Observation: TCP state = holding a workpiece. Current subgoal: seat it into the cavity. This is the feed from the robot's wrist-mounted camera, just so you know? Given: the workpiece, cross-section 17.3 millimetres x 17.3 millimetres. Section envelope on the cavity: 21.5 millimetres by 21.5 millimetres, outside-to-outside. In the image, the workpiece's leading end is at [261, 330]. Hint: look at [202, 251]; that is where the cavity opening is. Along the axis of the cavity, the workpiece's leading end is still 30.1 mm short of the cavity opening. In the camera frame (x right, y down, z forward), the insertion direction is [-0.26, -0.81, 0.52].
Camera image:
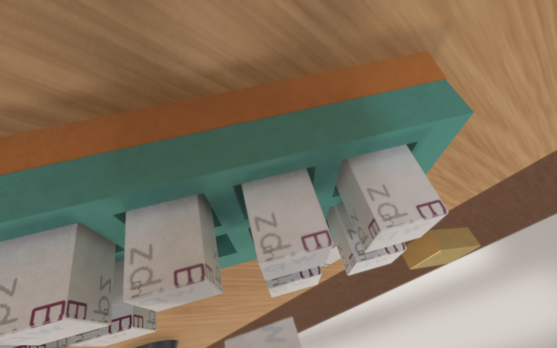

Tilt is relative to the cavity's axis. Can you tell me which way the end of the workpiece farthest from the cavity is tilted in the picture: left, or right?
Right
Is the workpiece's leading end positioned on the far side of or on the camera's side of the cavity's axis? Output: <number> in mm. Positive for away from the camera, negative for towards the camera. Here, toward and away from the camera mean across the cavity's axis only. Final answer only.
-14.4
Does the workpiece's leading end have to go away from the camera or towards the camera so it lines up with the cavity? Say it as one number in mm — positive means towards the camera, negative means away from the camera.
-14.4
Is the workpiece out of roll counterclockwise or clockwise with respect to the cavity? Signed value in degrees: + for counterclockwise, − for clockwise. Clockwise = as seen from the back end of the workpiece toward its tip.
-2
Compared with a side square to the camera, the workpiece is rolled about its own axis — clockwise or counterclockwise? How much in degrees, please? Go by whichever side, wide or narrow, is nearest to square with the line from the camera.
3° counterclockwise
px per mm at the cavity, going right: 2.9
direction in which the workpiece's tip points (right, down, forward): [-0.31, -0.80, 0.51]
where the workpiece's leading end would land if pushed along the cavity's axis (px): [241, 228]
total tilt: 3°
